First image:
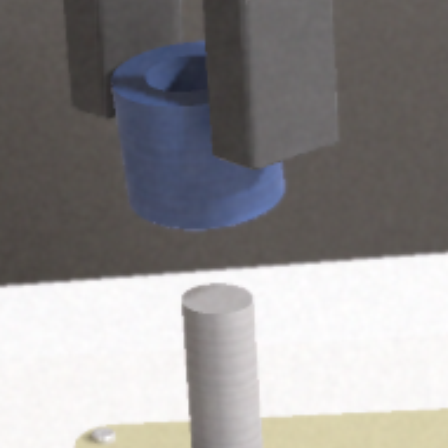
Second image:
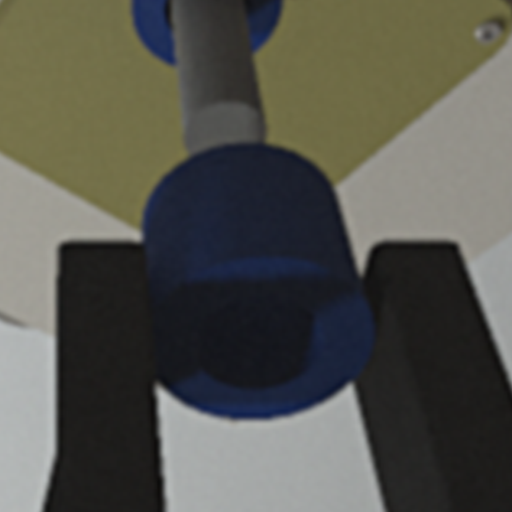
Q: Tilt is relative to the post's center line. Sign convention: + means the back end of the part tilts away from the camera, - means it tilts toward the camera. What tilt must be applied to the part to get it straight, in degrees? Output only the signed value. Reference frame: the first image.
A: +4
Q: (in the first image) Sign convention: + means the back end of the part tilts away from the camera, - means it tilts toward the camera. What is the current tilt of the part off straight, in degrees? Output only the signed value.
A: -4
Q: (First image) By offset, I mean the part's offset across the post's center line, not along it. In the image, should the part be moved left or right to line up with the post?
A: Right
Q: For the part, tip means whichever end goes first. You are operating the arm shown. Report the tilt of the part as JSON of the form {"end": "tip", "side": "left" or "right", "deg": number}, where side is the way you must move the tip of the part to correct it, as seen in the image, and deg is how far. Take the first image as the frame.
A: {"end": "tip", "side": "left", "deg": 3}
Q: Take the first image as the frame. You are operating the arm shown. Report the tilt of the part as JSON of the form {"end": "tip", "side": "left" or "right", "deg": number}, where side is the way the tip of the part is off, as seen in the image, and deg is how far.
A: {"end": "tip", "side": "right", "deg": 3}
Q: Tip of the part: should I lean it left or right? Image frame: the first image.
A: Left.
